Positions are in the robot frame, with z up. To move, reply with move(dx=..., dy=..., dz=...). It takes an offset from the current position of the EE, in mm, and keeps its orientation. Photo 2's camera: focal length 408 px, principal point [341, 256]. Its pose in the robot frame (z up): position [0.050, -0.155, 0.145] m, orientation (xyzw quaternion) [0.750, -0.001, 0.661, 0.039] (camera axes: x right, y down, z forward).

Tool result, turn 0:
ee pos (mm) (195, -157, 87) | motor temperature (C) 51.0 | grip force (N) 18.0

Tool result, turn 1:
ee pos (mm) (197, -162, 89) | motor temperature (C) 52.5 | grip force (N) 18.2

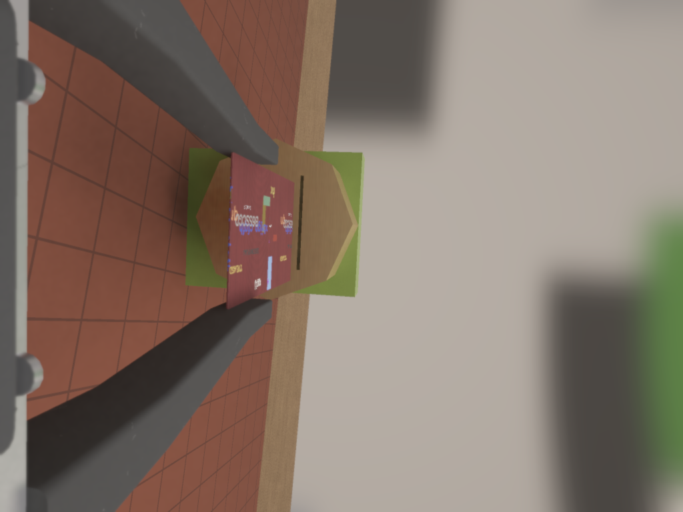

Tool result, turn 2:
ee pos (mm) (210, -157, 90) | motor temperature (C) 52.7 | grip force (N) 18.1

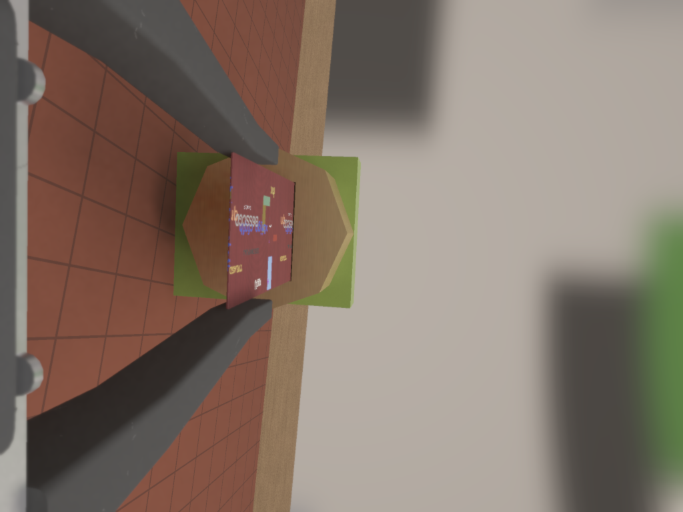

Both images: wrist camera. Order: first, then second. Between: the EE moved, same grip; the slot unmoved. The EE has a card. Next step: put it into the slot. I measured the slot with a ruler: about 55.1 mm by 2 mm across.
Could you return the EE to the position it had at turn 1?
move(dx=-13, dy=-5, dz=-1)
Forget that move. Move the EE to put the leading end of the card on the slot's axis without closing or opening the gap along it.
move(dx=0, dy=0, dz=0)
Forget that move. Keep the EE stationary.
move(dx=0, dy=0, dz=0)
